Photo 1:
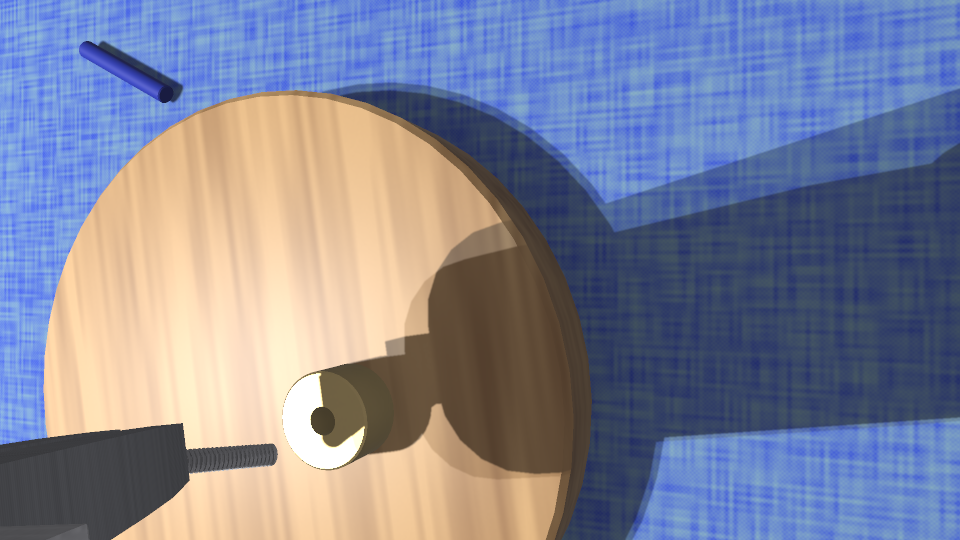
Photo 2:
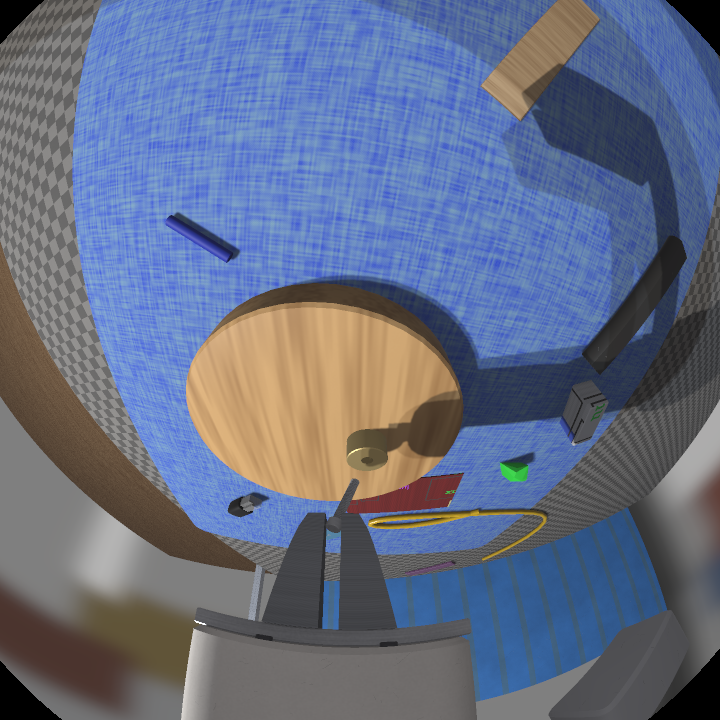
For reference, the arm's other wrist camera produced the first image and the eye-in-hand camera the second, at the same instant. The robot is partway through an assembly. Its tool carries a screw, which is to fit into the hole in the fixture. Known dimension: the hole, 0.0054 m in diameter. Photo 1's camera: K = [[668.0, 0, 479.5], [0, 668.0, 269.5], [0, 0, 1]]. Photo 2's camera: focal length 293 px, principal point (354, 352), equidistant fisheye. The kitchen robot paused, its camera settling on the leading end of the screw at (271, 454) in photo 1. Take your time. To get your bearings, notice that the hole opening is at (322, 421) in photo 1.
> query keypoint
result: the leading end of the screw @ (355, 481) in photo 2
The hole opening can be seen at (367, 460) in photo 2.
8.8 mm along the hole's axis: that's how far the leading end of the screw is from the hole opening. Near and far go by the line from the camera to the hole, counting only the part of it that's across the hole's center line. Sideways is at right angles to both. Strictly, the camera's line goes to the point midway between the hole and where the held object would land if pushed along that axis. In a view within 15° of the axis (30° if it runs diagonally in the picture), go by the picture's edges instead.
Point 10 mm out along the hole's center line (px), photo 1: (290, 433)
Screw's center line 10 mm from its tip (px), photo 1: (219, 458)
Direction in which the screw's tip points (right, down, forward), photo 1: [0.64, 0.14, 0.76]
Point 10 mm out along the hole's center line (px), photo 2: (367, 479)
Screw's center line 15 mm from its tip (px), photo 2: (343, 506)
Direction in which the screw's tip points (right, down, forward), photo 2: [0.32, -0.36, 0.88]
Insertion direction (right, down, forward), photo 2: [0.00, -0.56, 0.83]
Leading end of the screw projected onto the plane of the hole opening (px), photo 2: (355, 465)
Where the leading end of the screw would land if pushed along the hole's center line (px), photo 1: (301, 442)

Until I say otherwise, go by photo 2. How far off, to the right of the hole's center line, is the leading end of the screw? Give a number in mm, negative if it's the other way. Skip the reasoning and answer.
-5.4

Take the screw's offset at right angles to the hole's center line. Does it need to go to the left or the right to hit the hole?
right

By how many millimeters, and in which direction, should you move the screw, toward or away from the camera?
3.5 mm toward the camera

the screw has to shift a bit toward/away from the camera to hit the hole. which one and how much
toward, 3.5 mm

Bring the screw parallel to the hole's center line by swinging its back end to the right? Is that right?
Yes

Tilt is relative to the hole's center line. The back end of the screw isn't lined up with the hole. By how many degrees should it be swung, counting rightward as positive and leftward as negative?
+18.2°

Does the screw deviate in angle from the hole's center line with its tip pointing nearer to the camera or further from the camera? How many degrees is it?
11.9° further

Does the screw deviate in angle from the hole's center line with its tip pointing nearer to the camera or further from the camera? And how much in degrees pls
11.9° further
